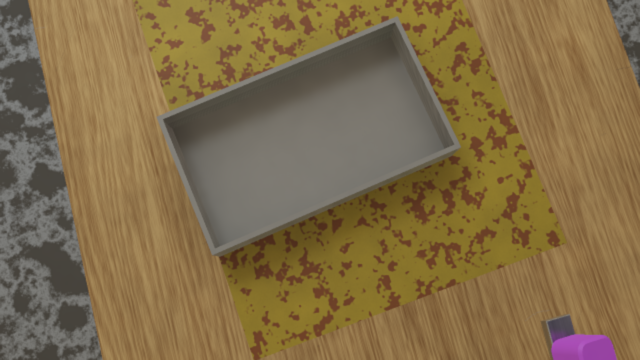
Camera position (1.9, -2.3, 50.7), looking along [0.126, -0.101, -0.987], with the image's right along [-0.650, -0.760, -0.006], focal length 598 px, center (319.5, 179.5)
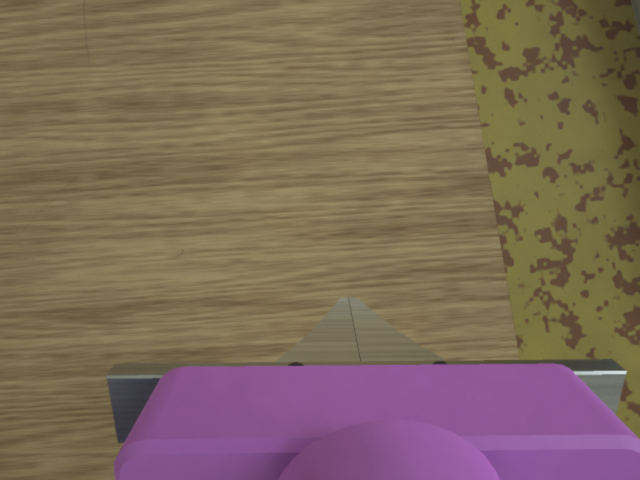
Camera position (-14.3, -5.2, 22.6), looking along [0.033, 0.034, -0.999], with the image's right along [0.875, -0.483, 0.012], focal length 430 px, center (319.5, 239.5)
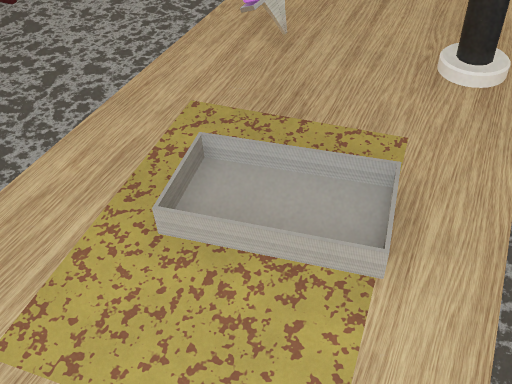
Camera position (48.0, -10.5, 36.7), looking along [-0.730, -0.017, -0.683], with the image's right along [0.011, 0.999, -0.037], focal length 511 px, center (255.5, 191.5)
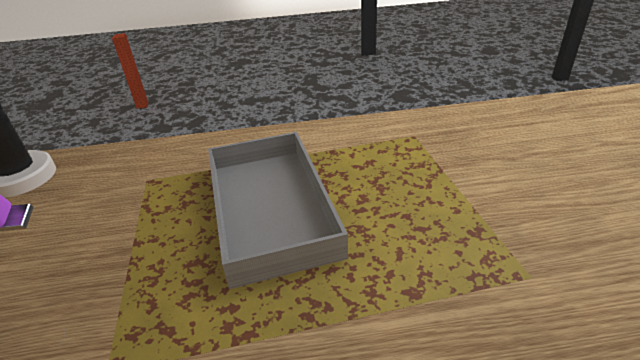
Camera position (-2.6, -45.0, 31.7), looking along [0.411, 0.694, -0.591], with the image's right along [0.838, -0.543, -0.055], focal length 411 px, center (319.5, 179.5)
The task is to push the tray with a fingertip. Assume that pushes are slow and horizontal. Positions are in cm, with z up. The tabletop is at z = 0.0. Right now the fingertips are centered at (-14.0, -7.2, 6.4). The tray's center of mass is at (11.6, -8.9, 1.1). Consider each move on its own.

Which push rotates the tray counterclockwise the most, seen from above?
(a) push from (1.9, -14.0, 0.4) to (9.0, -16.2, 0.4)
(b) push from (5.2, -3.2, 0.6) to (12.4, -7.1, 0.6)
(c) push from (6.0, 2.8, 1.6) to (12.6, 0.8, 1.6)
(a)
